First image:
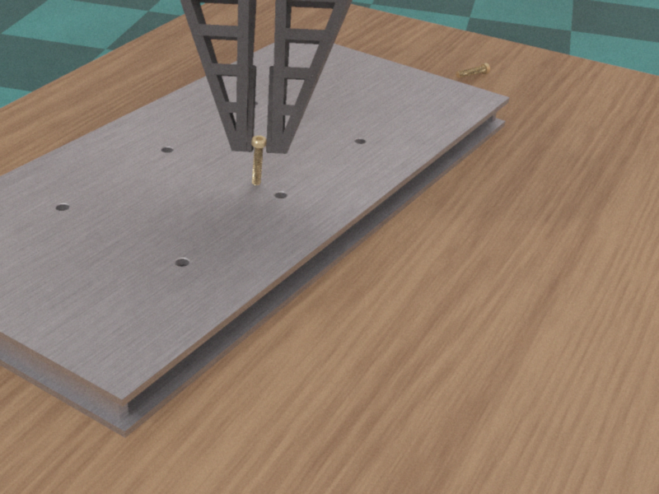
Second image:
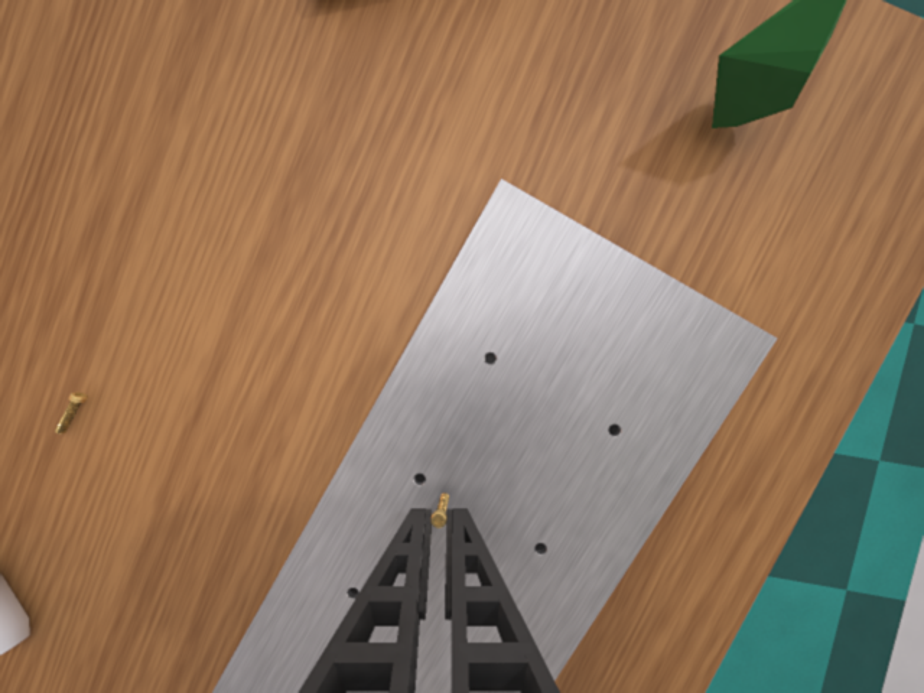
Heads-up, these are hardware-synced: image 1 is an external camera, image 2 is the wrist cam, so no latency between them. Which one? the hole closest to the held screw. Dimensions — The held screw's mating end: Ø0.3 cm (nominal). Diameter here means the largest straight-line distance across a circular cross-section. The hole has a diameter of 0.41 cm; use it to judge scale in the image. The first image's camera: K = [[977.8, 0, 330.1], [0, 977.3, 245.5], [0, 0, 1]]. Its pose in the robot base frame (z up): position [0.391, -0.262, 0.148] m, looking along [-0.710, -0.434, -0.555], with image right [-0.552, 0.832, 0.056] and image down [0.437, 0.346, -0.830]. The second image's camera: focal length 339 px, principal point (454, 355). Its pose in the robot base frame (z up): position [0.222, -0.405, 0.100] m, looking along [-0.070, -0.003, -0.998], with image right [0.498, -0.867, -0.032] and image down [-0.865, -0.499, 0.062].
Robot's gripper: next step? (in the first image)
Swing the held screw's tail end 3° left and 4° farther from the camera, pivoting on its leading end. Move the held screw 8.0 mm right and 6.8 mm closer to the camera. Then slide it straight in.
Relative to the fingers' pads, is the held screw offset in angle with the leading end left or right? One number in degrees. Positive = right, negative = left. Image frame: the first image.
-5
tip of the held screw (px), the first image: (256, 182)
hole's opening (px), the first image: (280, 194)
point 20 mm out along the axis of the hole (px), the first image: (282, 139)
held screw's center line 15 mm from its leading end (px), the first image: (259, 143)
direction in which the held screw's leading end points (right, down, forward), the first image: [-0.10, 0.79, 0.60]
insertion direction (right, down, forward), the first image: [-0.06, 0.83, 0.55]
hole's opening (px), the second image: (419, 479)
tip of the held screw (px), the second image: (444, 496)
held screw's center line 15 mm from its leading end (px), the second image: (439, 518)
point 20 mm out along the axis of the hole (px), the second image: (410, 509)
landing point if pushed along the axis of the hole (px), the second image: (444, 496)
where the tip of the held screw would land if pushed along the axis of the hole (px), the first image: (256, 183)
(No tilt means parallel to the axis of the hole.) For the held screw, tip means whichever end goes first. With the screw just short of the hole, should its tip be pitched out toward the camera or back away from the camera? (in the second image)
Out toward the camera
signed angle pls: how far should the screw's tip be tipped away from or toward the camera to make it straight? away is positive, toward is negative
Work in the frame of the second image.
-3°
